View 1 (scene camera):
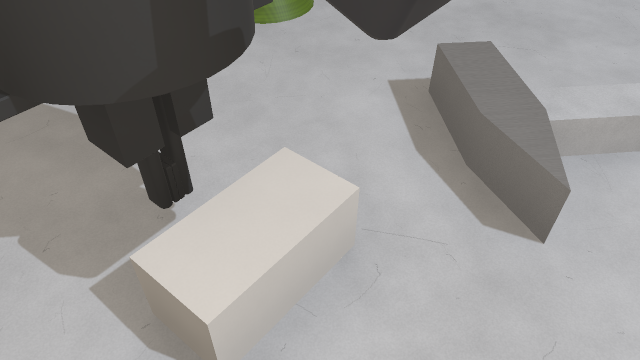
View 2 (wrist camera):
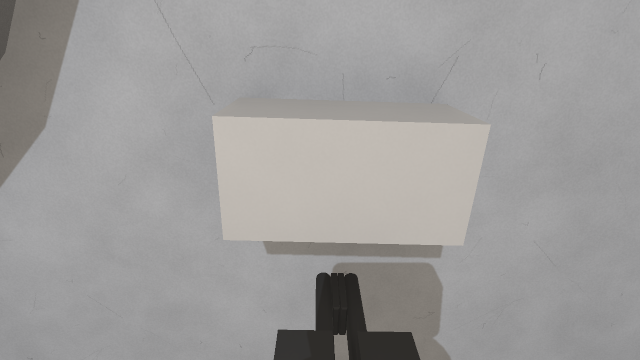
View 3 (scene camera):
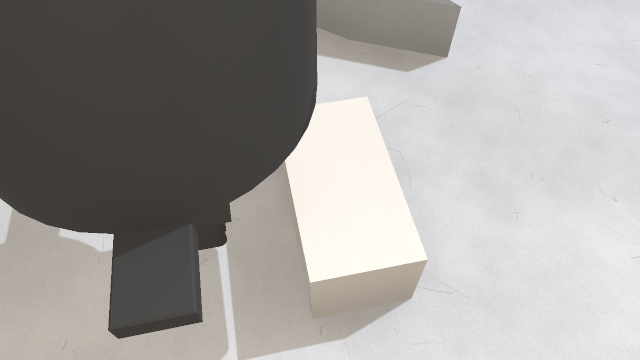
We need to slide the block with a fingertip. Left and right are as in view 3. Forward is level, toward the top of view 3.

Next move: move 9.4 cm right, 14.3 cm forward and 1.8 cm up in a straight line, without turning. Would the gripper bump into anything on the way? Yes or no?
Yes
